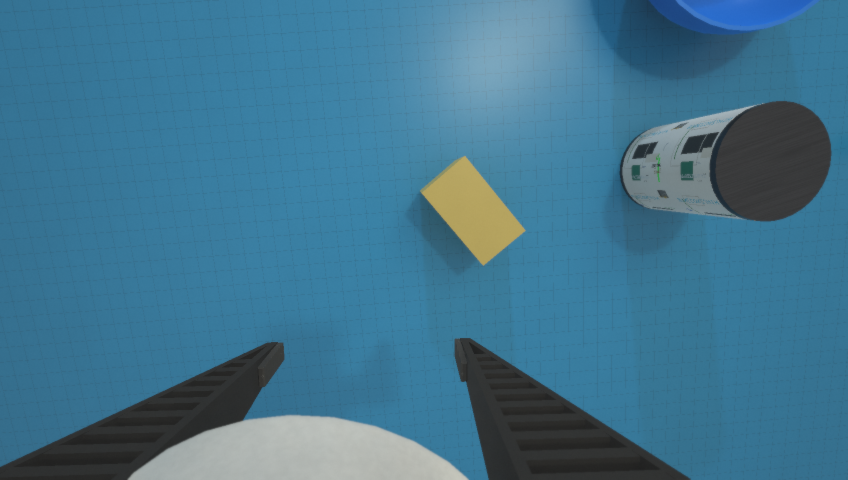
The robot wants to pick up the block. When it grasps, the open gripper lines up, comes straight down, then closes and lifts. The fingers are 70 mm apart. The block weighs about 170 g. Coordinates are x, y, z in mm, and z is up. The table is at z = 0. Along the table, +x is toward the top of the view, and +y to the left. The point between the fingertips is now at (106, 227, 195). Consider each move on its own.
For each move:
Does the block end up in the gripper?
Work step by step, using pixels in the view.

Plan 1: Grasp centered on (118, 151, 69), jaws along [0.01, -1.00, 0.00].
Open fingertips: (442, 259) and (535, 257)
Their height above the table: 69 mm
Way in: clear.
Between the pads: nothing. They close 9 mm short of it.
Answer: No

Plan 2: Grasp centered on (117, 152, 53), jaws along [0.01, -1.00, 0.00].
Open fingertips: (439, 256) and (528, 255)
Their height above the table: 53 mm
Way in: clear.
The fingers overlap it by 7 mm from their tips.
They meet a corner or a slope.
That's too steep for friction to hold.
Answer: No

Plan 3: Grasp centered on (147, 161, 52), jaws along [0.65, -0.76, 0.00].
Open fingertips: (438, 245) and (508, 187)
Their height above the table: 52 mm
Way in: clear.
The fingers overlap it by 9 mm from their tips.
Width at the pads: 41 mm
Once gripped, the pads press on it head-on.
Weight: about 170 g
Center of mass: (468, 209), 4 mm horizontally from the middle of where it's gripped
The pads can hold that.
Answer: Yes

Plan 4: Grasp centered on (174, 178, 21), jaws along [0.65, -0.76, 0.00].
Open fingertips: (415, 208) and (479, 153)
Their height above the table: 21 mm
Way in: clear.
The fingers overlap it by 40 mm from their tips.
Width at the pads: 41 mm
Once gripped, the pads press on it head-on.
Weight: about 170 g
Center of mass: (468, 209), 28 mm horizontally from the middle of where it's gripped
The pads can hold that.
Answer: Yes

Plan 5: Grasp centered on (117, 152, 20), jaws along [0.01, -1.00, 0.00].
Open fingertips: (436, 248) and (516, 247)
Their height above the table: 20 mm
Way in: clear.
The fingers overlap it by 40 mm from their tips.
They meet a corner or a slope.
That's too steep for friction to hold.
Answer: No

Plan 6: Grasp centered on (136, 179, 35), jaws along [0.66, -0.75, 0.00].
Open fingertips: (416, 256) and (480, 199)
Their height above the table: 35 mm
Way in: a finger hits the block at (485, 196).
Answer: No

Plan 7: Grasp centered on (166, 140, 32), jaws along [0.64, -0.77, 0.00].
Open fingertips: (461, 219) and (528, 163)
Their height above the table: 32 mm
Way in: a finger hits the block at (467, 227).
Answer: No

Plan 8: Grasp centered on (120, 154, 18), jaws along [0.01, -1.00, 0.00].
Open fingertips: (434, 244) and (514, 243)
Their height above the table: 18 mm
Way in: clear.
The fingers overlap it by 43 mm from their tips.
They meet a corner or a slope.
That's too steep for friction to hold.
Answer: No
